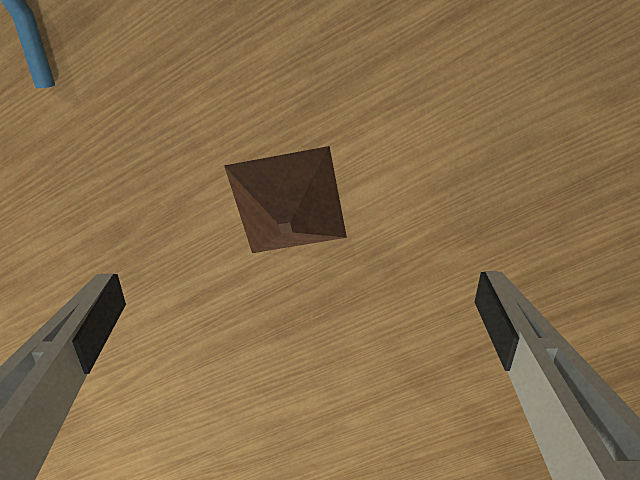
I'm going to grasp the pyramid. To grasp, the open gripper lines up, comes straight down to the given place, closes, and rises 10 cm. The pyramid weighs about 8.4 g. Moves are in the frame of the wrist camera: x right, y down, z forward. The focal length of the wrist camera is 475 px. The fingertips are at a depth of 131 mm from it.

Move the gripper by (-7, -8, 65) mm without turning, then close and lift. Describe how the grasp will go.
It slips out as the fingers close.

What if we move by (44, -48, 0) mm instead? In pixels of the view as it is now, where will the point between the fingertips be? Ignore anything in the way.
(458, 114)
